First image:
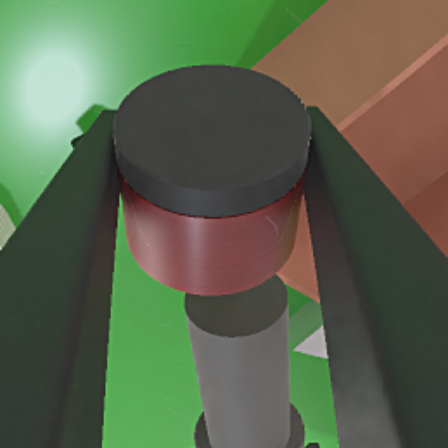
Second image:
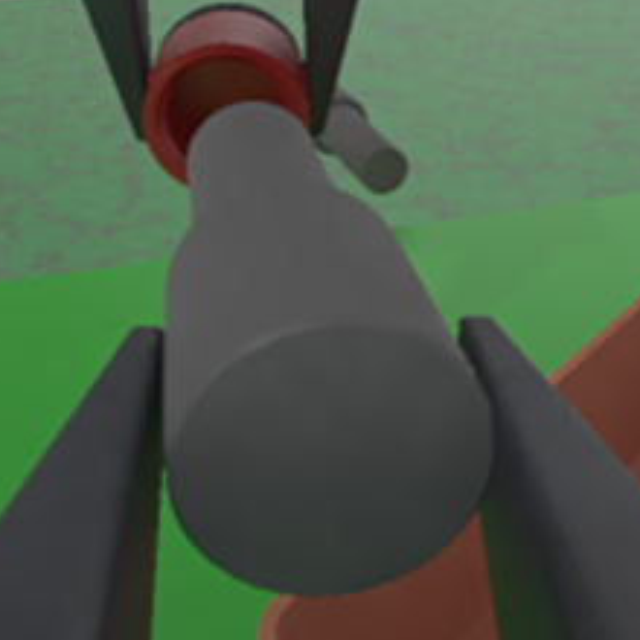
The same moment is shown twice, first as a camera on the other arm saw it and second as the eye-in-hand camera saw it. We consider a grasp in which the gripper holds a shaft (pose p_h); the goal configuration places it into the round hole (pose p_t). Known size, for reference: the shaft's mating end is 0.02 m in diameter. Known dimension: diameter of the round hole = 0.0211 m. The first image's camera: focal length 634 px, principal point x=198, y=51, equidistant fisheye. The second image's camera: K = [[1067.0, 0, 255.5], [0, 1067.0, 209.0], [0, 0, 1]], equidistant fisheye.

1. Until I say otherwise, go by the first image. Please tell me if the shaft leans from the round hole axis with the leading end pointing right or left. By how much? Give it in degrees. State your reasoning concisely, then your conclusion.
Leading end at x=235, y=298
50 mm back along its center line: x=248, y=429
If it were straight, that would be at x=228, y=406
The difference has a component of 20.8 px right
At about 4.03 px/mm, that's 20.8 / 4.03 = 5.2 mm
Its back end leans asin(5.2 / 50) = 6° that way, so its leading end points left
So: 6° left
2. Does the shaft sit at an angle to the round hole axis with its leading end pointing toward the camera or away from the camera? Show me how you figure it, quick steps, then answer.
Leading end at x=235, y=298
50 mm back along its center line: x=248, y=429
If it were straight, that would be at x=228, y=406
The difference has a component of 24.3 px toward the camera
At about 3.47 px/mm, that's 24.3 / 3.47 = 7.0 mm
Its back end leans asin(7.0 / 50) = 8° that way, so its leading end points away from the camera
So: away
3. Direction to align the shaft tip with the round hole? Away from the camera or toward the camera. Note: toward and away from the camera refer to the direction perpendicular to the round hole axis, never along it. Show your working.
The first image: leading end at x=235, y=298, round hole at x=211, y=226
The second image: leading end at x=251, y=164, round hole at x=225, y=121
Let g be the gap along the axis, d the offset away from the first image's camera, and s the offset to the right in the first image
s ≈ 4.9 mm
In the first image it looks 14.0 mm out along the axis: 0.66 g - 0.75 d + 0.03 s = 14.0
In the second image it looks 6.3 mm out along the axis: 0.39 g + 0.9 d - 0.18 s = 6.3
Solving: g = 20.1 mm, d = -0.7 mm
So: away
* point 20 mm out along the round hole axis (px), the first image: x=210, y=293
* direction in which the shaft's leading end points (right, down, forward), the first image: [-0.10, -0.91, -0.41]
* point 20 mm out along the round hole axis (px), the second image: x=221, y=172
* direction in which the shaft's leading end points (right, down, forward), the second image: [-0.08, -0.33, 0.94]
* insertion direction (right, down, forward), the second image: [0.01, -0.47, 0.88]
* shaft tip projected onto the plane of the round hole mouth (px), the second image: x=253, y=114
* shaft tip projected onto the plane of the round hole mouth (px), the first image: x=239, y=231
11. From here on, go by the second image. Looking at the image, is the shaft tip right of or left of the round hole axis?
right
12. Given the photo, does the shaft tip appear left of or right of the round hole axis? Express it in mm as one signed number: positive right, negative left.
4.7
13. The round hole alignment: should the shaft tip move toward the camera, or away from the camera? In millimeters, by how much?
1.6 mm away
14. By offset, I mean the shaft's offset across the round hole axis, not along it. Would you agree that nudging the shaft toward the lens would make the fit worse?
Yes
